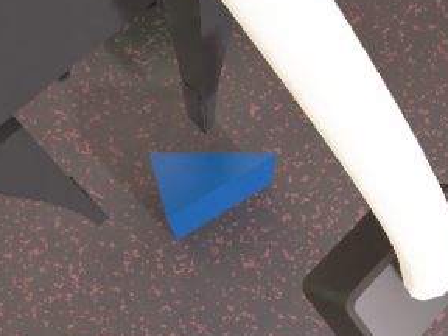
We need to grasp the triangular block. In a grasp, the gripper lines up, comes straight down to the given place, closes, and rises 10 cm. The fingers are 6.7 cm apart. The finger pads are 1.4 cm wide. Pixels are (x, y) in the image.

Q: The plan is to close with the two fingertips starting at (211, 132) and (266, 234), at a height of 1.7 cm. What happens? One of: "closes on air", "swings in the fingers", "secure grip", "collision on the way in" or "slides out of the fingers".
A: secure grip
